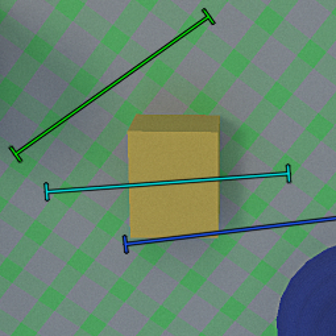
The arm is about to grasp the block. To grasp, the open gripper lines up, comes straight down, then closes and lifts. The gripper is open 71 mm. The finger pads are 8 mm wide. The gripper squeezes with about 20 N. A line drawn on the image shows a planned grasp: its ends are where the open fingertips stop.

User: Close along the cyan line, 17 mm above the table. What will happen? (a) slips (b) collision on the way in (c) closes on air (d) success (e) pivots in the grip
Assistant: d
